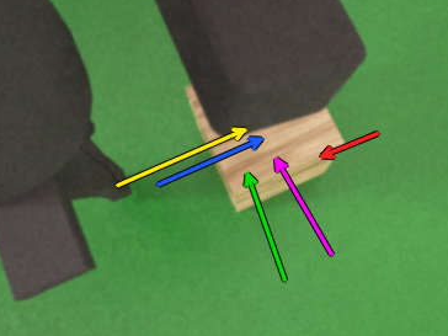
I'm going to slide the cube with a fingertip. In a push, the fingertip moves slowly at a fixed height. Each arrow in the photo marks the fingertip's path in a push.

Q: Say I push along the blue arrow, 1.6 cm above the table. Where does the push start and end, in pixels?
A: From (158, 184) to (260, 139)

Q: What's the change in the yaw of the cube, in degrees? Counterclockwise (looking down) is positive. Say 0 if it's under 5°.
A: 0
